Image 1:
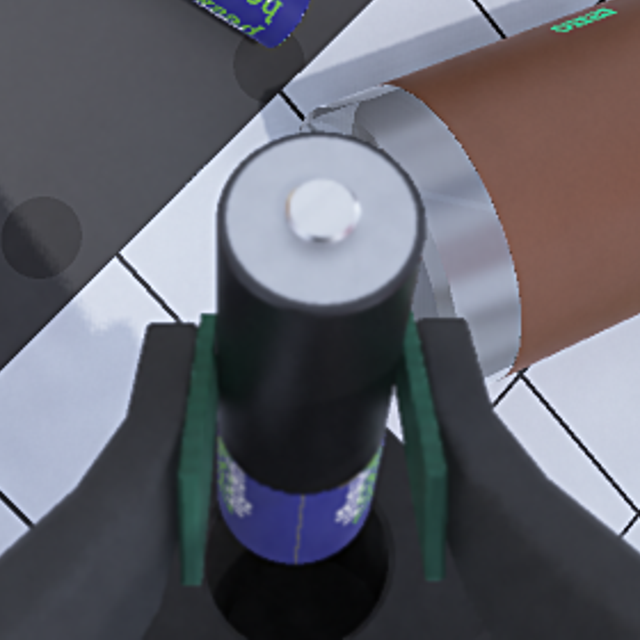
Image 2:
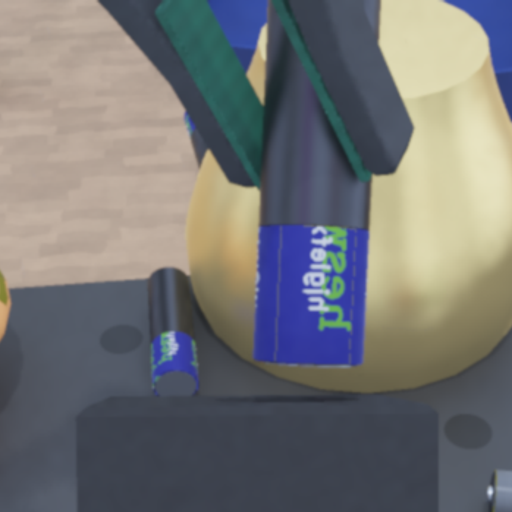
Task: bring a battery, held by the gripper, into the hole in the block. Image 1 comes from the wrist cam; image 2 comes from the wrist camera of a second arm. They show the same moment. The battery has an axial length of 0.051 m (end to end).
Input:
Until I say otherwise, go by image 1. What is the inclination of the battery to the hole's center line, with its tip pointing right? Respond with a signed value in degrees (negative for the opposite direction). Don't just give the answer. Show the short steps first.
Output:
Tip at (294, 487)
50 mm back along its center line: (321, 217)
If it were straight, that would be at (266, 205)
The difference has a component of 53.3 px right
At about 14.79 px/mm, that's 53.3 / 14.79 = 3.6 mm
Its back end leans asin(3.6 / 50) = 4° that way, so its tip points left
Final answer: -4
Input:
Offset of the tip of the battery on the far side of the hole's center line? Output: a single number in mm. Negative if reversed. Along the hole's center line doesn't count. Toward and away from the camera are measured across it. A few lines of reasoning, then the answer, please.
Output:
Image 1: tip at (294, 487), hole at (296, 555)
Image 2: tip at (307, 363), hole at (286, 399)
Let g be the gap along the axis, d the offset away from image 1's camera, and s the offset to the right in image 1
s ≈ 0.5 mm
In image 1 it looks 5.9 mm out along the axis: 0.33 g + 0.94 d = 5.9
In image 2 it looks 4.7 mm out along the axis: 1.0 g + 0.03 d - 0.02 s = 4.7
Solving: g = 4.6 mm, d = 4.7 mm
Final answer: 4.7
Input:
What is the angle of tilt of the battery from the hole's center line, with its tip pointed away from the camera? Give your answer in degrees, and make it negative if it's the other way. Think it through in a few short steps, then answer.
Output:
If it were straight, the battery would be seen about 22° from end-on
It's seen about 21° from end-on
Its back end leans 22 - 21 = 1° toward the camera, so its tip points away from the camera
Final answer: 1
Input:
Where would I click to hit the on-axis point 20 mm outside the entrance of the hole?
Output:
(287, 471)
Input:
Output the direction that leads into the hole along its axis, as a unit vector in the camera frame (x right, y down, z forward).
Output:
[0.02, 0.61, 0.79]
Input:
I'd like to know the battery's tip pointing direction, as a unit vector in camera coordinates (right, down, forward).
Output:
[-0.06, 0.60, 0.80]
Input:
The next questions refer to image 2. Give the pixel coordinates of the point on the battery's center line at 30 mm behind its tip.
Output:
(318, 129)
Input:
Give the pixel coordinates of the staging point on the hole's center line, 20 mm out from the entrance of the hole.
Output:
(285, 241)
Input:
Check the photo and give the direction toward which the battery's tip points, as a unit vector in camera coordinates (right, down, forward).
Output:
[-0.04, 0.99, 0.10]
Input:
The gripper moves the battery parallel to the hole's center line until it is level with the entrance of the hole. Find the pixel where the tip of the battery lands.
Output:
(307, 398)
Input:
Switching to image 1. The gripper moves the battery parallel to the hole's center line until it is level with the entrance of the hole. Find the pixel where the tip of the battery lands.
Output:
(296, 505)
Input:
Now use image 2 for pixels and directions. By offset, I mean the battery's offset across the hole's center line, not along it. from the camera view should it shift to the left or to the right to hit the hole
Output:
to the left
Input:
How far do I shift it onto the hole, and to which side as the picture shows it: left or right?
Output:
2.7 mm to the left
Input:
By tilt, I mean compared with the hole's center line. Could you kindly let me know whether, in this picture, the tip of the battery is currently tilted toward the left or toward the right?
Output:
The tip is tilted toward the left.
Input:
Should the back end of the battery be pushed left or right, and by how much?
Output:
Left, 3°
